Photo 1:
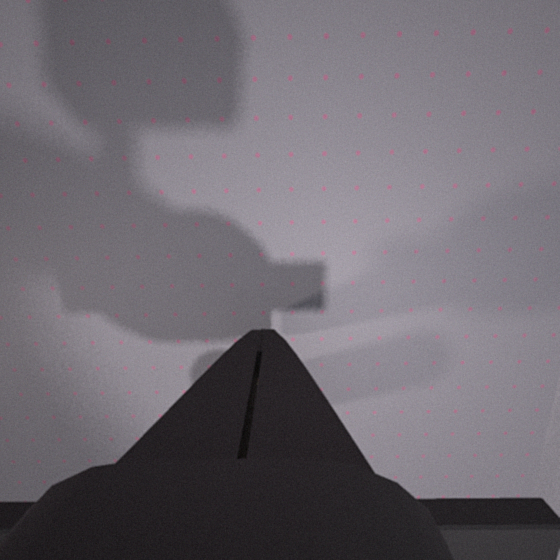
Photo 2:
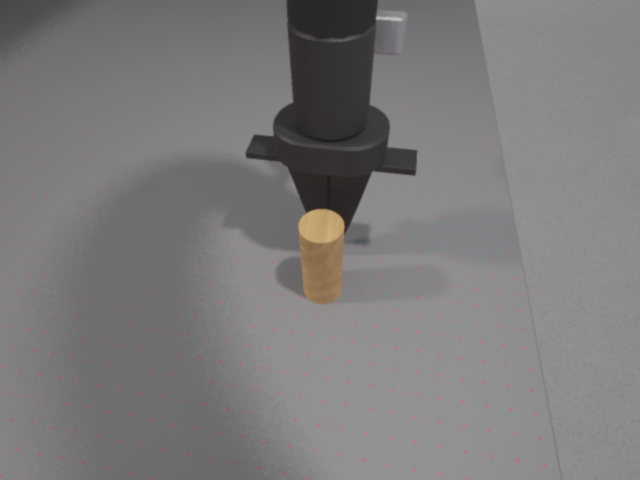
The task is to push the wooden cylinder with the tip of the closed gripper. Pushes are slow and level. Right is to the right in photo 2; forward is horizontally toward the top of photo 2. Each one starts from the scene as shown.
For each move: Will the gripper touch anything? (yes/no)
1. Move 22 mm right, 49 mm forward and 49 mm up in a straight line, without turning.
no
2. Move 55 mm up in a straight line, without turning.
no
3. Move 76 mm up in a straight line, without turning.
no
